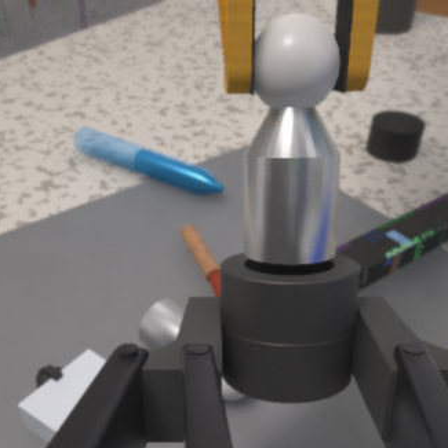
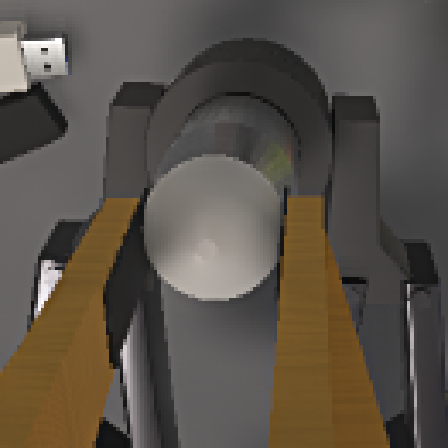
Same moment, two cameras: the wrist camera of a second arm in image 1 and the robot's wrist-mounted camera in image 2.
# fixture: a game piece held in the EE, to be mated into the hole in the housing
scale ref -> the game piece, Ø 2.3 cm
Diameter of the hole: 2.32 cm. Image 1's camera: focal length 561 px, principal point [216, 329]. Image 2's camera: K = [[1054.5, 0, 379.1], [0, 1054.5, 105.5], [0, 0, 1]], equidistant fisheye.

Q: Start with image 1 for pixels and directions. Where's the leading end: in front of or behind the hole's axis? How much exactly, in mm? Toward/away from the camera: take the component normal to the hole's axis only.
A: 0.0 mm

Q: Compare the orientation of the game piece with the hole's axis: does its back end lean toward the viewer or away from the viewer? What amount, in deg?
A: 0 degrees

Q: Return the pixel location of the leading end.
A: [289, 255]

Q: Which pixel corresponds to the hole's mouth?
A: [288, 263]

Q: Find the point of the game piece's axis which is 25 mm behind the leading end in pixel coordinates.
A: [291, 153]

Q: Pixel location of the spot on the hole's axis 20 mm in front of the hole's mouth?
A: [291, 184]

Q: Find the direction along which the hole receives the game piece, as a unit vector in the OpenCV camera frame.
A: [0.02, 0.93, 0.36]

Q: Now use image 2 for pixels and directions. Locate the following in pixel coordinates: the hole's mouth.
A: [237, 153]

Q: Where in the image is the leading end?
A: [237, 156]

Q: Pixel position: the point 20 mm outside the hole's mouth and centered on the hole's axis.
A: [229, 180]

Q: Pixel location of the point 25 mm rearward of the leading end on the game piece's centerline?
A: [225, 192]

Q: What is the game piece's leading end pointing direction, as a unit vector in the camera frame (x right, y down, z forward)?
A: [-0.06, -0.18, 0.98]

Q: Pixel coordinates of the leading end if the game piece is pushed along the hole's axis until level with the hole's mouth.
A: [238, 153]

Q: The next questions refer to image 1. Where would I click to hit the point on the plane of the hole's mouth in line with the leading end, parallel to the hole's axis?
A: [289, 263]
